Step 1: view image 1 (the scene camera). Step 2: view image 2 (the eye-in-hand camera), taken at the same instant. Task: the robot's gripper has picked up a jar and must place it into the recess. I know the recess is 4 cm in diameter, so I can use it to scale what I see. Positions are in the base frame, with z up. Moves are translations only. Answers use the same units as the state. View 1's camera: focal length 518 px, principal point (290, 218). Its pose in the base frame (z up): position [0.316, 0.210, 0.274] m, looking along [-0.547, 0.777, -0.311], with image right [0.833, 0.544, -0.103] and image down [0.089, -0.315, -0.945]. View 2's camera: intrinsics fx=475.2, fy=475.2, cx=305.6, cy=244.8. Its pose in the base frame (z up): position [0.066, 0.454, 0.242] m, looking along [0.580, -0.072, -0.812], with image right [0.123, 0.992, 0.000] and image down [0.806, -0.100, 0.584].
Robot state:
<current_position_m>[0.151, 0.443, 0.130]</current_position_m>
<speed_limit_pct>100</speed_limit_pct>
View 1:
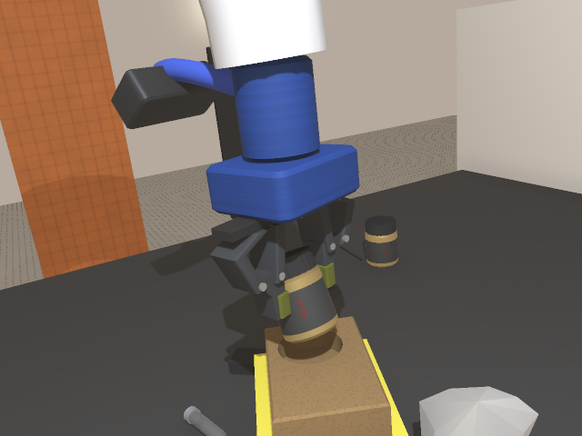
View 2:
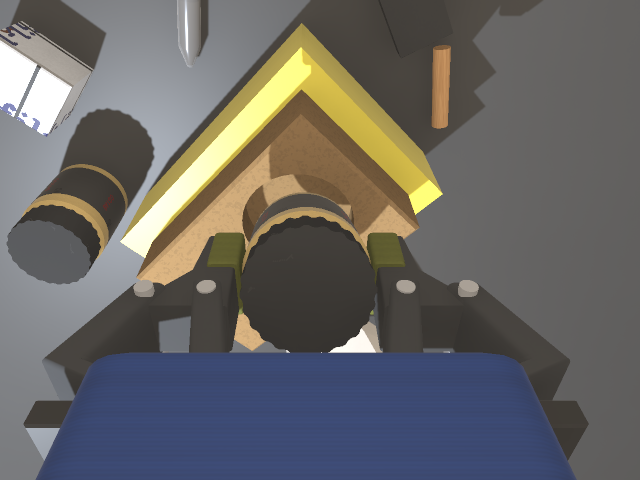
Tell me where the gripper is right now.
[0.151, 0.443, 0.130]
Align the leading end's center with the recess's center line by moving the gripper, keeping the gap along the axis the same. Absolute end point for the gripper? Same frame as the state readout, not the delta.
[0.149, 0.441, 0.130]
